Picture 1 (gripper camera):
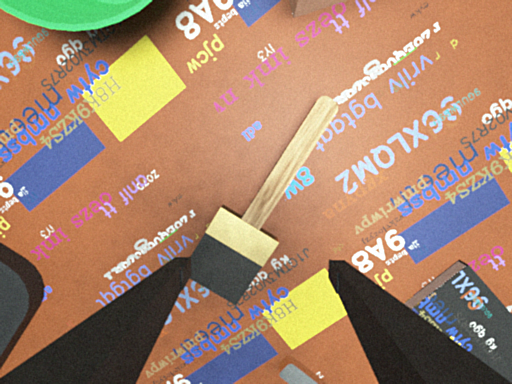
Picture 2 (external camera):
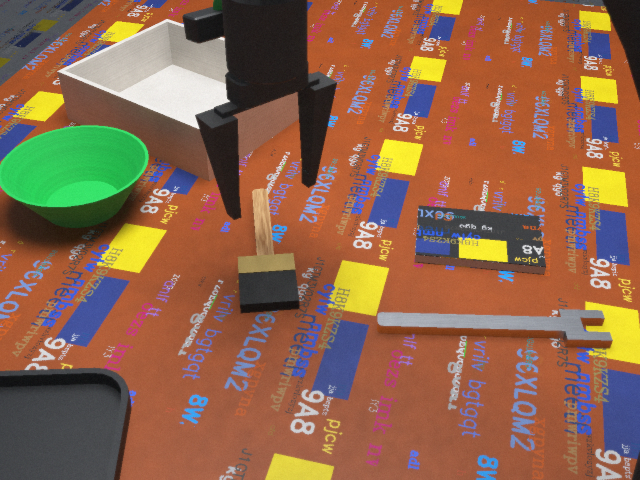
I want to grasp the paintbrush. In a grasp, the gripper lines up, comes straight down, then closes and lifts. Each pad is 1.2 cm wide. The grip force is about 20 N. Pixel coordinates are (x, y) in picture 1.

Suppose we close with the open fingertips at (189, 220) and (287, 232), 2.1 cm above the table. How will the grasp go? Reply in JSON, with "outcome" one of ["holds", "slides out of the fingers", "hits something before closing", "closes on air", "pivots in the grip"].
{"outcome": "closes on air"}
